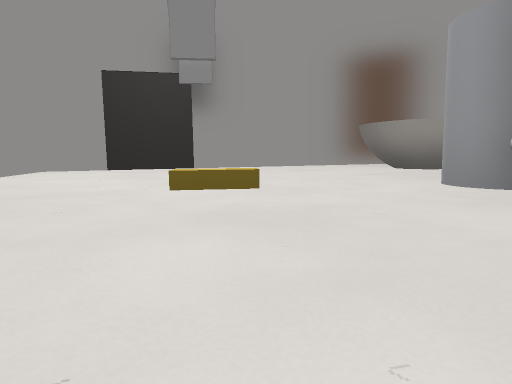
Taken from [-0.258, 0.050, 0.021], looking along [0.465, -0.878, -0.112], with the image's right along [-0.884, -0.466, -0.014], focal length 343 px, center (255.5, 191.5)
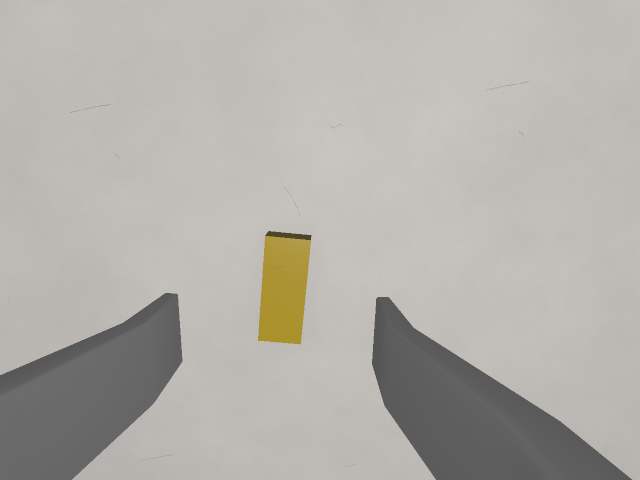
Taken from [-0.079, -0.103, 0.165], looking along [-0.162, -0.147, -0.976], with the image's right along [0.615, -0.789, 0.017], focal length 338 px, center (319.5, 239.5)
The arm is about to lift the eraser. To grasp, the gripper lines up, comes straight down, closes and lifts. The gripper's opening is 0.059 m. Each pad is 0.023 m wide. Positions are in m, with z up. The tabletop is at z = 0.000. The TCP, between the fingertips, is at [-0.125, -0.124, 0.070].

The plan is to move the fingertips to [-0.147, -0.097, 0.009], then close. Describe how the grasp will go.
A finger hits the eraser on the way in.

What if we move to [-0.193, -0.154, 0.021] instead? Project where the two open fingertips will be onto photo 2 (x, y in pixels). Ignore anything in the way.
[195, 417] and [315, 418]

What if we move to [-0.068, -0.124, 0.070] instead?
[292, 179] and [503, 184]

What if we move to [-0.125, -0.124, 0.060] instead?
[191, 315] and [369, 318]

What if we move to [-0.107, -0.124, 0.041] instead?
[236, 257] and [391, 260]

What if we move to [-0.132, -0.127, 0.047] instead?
[200, 317] and [356, 319]

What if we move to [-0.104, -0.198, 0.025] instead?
[381, 338] and [509, 340]

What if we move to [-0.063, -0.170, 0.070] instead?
[430, 262] and [627, 266]
